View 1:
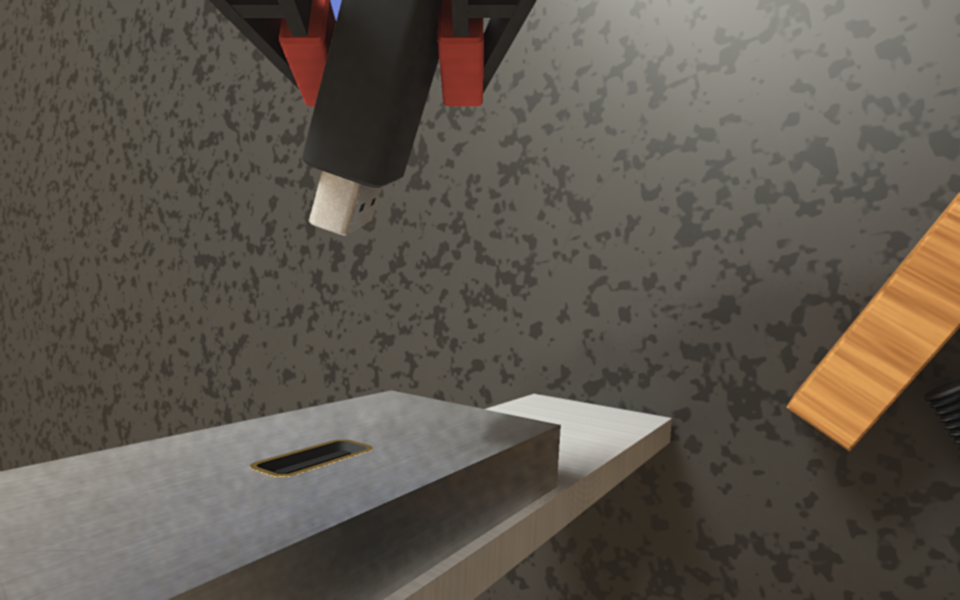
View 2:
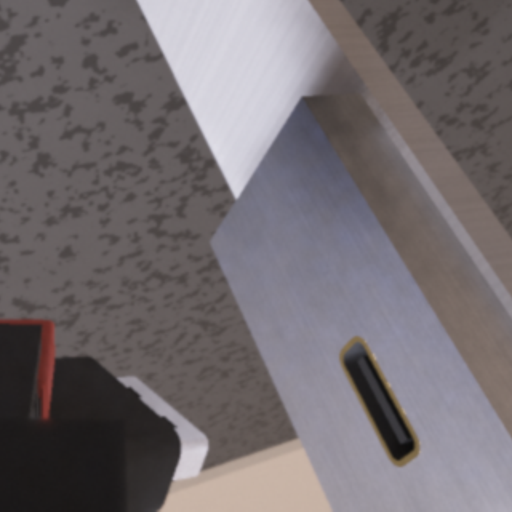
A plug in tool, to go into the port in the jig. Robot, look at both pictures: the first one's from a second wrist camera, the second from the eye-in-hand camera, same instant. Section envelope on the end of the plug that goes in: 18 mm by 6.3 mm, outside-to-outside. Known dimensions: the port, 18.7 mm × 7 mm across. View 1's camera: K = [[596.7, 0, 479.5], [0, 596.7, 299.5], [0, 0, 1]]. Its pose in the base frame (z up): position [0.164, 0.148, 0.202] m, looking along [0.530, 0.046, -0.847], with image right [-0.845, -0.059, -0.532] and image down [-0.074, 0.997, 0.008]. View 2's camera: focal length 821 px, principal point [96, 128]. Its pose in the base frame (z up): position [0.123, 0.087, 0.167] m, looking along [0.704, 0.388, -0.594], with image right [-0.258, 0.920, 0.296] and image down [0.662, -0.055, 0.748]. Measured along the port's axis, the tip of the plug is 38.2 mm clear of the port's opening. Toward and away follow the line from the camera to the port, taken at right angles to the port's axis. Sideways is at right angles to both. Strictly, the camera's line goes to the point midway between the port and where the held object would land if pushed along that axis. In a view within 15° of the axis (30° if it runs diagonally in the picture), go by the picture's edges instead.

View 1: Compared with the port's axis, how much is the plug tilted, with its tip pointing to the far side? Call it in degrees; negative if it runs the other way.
+17

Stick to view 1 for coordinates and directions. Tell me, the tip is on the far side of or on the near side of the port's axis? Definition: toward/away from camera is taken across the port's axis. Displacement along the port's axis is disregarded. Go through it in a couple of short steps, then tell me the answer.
View 1: tip at [342, 221], port at [315, 456]
View 2: tip at [163, 423], port at [377, 399]
Let g be the gap along the axis, d the offset away from view 1's camera, and s the offset to the right in view 1
s ≈ 2.6 mm
In view 1 it looks 37.2 mm out along the axis: 0.95 g + 0.3 d = 37.2
In view 2 it looks -3.5 mm across the axis (down is positive): -0.46 d - 0.89 s = -3.5
Solving: g = 38.3 mm, d = 2.6 mm
Final answer: Far side

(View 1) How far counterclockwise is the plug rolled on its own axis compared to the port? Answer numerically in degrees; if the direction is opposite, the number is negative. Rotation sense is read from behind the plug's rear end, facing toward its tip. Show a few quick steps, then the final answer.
Across its tip, its midline runs from [324, 215] to [361, 227]
Matched to the port, that would run from [330, 214] to [355, 228]
So it's rolled about 32° counterclockwise
Final answer: +32

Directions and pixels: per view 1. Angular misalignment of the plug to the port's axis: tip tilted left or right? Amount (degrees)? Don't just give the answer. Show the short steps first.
Tip at [342, 221]
30 mm back along its center line: [395, 33]
If it were straight, that would be at [351, 35]
The difference has a component of 41.3 px right
At about 6.57 px/mm, that's 41.3 / 6.57 = 6.3 mm
Its rear end leans asin(6.3 / 30) = 12° that way, so its tip points left
Final answer: 12 degrees left

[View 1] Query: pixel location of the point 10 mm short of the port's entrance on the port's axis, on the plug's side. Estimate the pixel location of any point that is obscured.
[318, 395]

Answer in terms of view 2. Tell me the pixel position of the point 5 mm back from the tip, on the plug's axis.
[139, 426]

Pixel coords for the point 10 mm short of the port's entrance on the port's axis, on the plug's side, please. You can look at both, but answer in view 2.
[328, 411]

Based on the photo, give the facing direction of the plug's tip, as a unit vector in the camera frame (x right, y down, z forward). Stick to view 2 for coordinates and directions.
[0.76, 0.15, 0.64]

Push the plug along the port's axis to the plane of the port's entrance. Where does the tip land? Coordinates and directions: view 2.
[366, 379]

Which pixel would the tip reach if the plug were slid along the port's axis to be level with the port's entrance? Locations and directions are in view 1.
[331, 451]
